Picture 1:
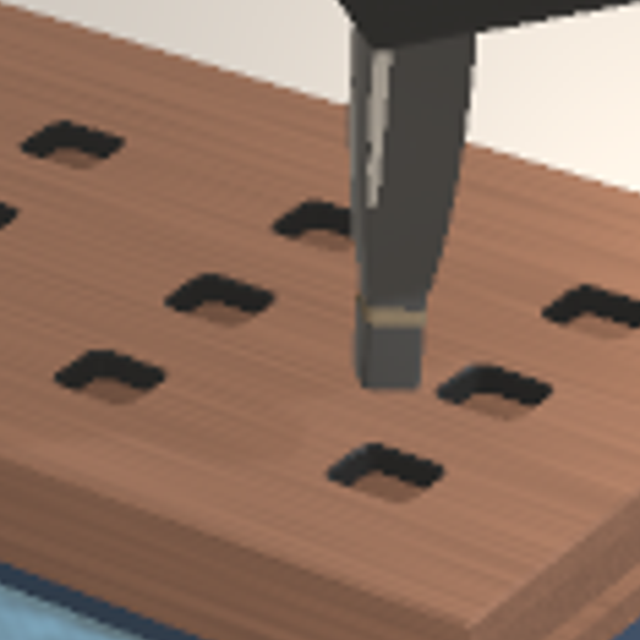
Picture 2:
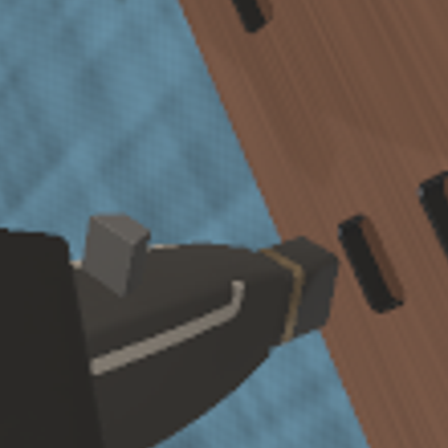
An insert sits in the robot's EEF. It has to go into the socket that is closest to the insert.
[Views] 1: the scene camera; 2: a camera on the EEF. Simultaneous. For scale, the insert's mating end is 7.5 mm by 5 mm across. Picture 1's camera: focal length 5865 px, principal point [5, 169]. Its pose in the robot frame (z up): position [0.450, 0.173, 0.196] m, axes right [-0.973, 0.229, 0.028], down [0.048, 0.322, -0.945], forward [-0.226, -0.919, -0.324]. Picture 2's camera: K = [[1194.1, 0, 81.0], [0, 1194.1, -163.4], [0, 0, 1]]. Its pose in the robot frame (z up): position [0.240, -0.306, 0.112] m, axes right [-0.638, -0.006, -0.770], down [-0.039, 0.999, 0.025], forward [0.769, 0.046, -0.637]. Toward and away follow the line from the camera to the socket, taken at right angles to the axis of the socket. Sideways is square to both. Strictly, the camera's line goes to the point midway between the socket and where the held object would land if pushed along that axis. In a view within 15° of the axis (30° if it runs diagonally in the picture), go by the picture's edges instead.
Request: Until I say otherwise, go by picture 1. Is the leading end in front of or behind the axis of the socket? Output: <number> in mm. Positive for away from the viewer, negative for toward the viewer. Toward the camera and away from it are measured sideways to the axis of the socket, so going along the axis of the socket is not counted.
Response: 2
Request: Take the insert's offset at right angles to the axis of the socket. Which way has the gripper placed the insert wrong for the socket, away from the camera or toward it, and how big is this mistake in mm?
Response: Away from the camera, 2 mm.
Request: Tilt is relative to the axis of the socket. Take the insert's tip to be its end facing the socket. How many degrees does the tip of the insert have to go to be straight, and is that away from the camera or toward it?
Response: 14°, away from the camera
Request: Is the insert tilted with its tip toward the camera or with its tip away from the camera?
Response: It's tilted 14° with its tip toward the camera.
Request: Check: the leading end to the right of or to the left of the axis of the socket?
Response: Right
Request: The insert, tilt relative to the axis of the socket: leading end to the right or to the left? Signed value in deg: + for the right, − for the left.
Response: -11
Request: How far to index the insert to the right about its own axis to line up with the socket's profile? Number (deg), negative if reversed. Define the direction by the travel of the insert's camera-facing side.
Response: 44
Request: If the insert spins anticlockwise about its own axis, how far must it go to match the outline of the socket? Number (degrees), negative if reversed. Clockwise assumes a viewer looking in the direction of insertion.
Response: 44
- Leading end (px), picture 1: [385, 377]
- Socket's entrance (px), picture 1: [385, 472]
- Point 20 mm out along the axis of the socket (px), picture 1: [361, 265]
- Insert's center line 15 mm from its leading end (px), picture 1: [399, 203]
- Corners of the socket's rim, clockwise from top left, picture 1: [323, 475], [368, 442], [448, 469], [403, 503]
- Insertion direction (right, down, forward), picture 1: [0.13, 0.87, 0.48]
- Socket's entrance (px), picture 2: [370, 263]
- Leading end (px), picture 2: [313, 280]
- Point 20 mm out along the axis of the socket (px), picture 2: [204, 331]
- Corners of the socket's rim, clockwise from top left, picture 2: [336, 229], [367, 214], [406, 300], [373, 312]
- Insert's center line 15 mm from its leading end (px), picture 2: [208, 319]
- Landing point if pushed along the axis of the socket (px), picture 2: [378, 254]
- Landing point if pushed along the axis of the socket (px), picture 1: [394, 460]
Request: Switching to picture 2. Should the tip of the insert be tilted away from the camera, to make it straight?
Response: No
